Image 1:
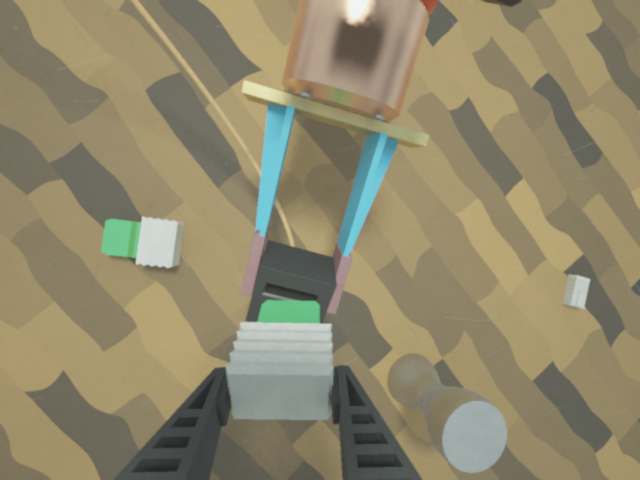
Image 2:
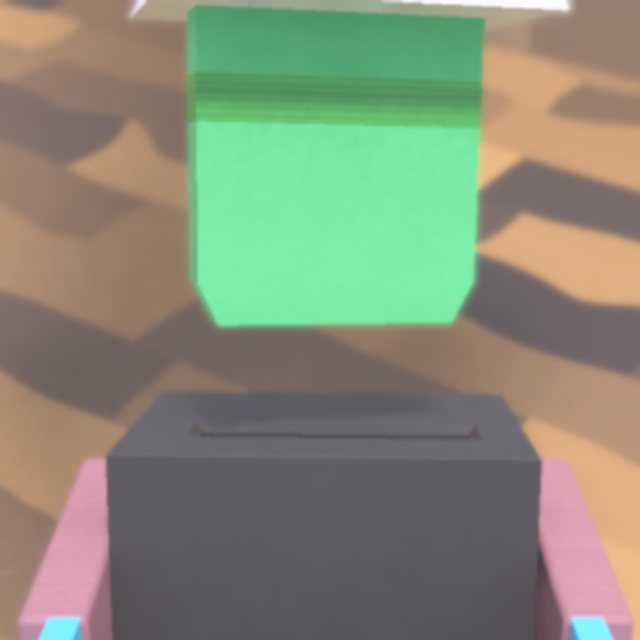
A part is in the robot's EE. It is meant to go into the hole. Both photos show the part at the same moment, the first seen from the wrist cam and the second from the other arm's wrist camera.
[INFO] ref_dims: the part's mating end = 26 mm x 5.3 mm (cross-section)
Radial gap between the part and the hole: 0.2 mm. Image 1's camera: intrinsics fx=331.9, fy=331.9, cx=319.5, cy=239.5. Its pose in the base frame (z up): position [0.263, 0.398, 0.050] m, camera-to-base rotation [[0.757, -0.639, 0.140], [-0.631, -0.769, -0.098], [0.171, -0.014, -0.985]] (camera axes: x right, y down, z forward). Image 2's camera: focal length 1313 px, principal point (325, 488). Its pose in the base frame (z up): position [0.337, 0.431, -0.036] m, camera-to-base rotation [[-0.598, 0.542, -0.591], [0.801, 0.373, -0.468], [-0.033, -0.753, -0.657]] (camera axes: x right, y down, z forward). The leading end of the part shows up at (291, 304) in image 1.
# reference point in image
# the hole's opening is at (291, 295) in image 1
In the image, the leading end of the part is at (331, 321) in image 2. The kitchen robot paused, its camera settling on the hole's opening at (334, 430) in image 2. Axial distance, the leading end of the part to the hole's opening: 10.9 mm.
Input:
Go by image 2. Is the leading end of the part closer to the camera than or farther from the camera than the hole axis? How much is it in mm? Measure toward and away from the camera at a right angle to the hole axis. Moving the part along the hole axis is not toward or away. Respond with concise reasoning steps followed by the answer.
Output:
Image 2: tip at (331, 321), hole at (334, 430)
Image 1: tip at (291, 304), hole at (291, 295)
Let g be the gap along the axis, d the offset away from image 2's camera, and s the offset to the right in image 2
s ≈ -0.4 mm
In image 2 it looks 10.2 mm out along the axis: 0.98 g + 0.19 d = 10.2
In image 1 it looks 4.3 mm out along the axis: 0.57 g + 0.81 d - 0.12 s = 4.3
Solving: g = 10.9 mm, d = -2.4 mm
Final answer: Closer, 2.4 mm
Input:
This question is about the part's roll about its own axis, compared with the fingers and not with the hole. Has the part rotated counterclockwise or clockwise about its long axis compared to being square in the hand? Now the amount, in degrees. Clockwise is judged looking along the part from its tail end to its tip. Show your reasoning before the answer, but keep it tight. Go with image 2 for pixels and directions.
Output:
Across its tip, its midline runs from (214, 322) to (443, 319)
Square in the fingers, that would run from (215, 323) to (442, 319)
So it's rolled about 2° clockwise
Final answer: Clockwise, 2 deg
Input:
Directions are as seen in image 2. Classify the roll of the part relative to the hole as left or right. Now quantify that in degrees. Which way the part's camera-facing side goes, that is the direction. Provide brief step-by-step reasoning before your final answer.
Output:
Across its tip, its midline runs from (214, 322) to (443, 319)
Matched to the hole, that would run from (213, 318) to (449, 323)
So it's rolled about 16° right
Final answer: Right, 16 deg
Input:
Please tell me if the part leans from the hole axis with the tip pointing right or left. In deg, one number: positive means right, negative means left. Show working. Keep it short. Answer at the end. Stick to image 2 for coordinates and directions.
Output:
Tip at (331, 321)
20 mm back along its center line: (335, 99)
If it were straight, that would be at (333, 99)
The difference has a component of 2.3 px right
At about 11.09 px/mm, that's 2.3 / 11.09 = 0.2 mm
Its tail end leans asin(0.2 / 20) = 1° that way, so its tip points left
Final answer: -1
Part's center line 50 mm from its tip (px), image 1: (280, 395)
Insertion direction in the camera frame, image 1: [-0.01, -0.43, 0.90]
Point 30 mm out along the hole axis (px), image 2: (337, 111)
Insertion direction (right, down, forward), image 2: [-0.01, 0.97, 0.24]
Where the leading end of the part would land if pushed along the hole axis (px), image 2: (330, 435)
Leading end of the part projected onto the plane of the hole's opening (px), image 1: (292, 291)
